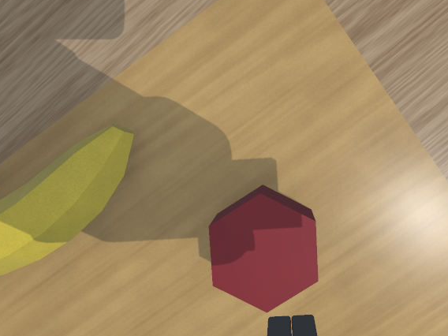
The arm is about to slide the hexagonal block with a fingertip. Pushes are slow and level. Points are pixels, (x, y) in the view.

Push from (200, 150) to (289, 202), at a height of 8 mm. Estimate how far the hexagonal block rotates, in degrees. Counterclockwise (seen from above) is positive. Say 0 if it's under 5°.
-29
